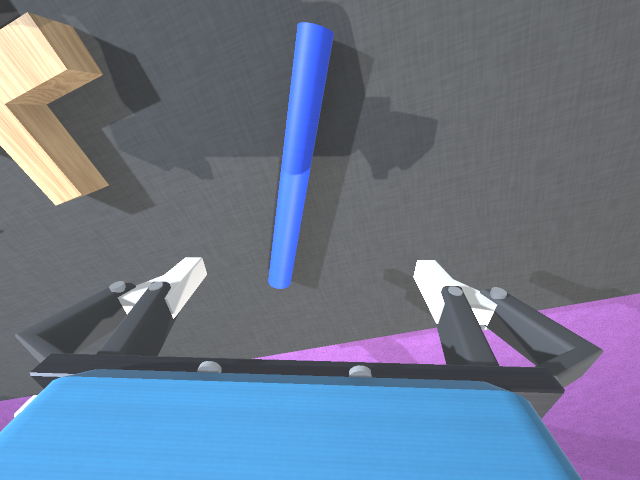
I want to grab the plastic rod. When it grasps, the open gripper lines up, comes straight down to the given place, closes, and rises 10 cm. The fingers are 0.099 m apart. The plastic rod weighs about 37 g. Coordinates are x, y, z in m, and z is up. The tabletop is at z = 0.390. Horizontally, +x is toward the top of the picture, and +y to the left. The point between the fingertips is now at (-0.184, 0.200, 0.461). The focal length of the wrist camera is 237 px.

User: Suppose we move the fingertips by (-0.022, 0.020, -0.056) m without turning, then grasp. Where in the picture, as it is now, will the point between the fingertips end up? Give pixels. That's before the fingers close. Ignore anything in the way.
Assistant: (287, 246)

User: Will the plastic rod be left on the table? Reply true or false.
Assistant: true
